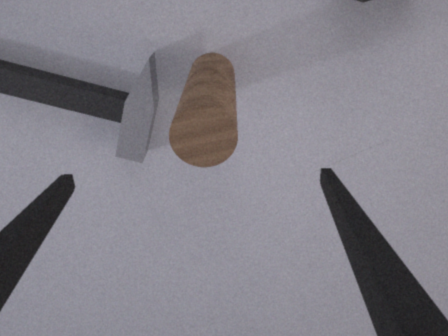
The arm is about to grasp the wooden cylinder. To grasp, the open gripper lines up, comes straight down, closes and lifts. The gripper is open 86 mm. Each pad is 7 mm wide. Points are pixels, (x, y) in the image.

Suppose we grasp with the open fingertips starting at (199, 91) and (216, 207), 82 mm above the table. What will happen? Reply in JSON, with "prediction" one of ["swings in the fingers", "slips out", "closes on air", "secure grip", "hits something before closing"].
{"prediction": "hits something before closing"}
